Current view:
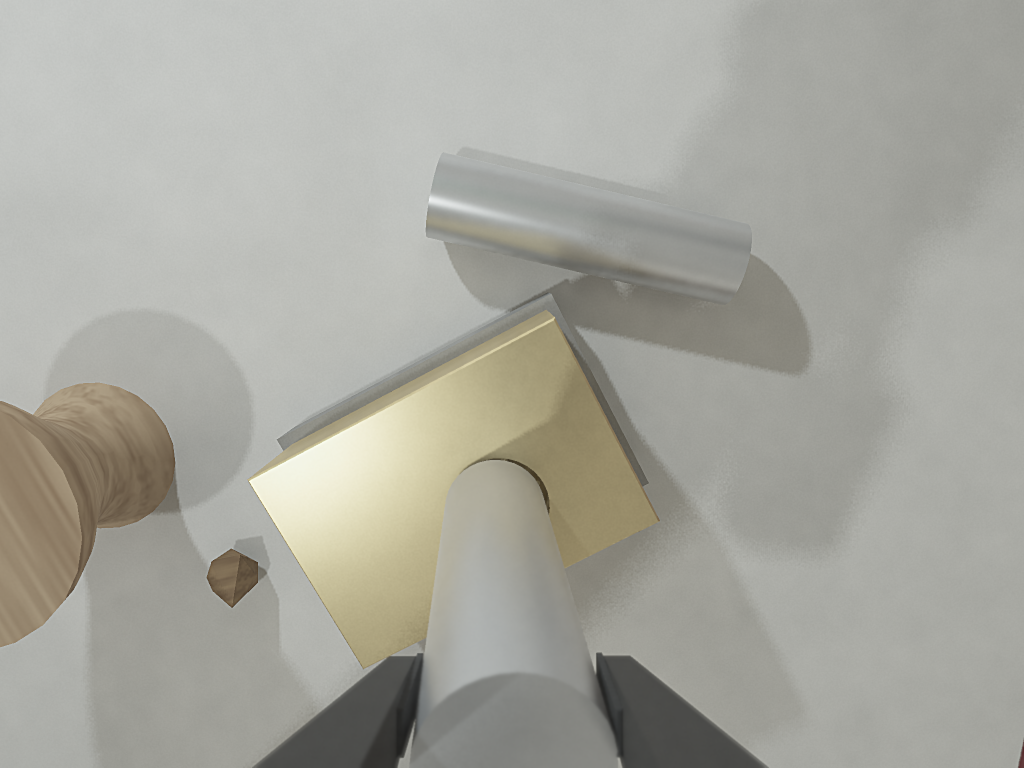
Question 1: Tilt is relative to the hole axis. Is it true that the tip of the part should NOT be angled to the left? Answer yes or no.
yes
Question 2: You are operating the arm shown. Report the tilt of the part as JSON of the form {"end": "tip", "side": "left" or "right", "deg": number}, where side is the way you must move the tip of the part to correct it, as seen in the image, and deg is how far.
{"end": "tip", "side": "right", "deg": 2.5}
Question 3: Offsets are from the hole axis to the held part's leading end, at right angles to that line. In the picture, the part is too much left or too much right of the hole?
Too much left
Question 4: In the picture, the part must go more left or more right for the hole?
More right
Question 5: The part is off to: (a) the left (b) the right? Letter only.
a
